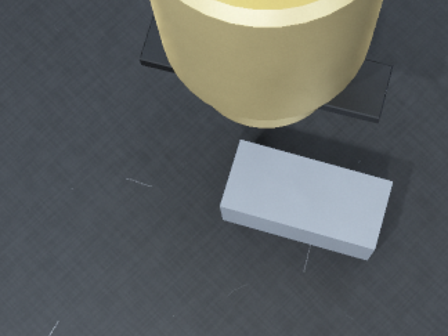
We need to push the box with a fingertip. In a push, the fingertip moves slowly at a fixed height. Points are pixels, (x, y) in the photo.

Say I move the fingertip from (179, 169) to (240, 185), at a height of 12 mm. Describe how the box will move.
It slides along with almost no turn.
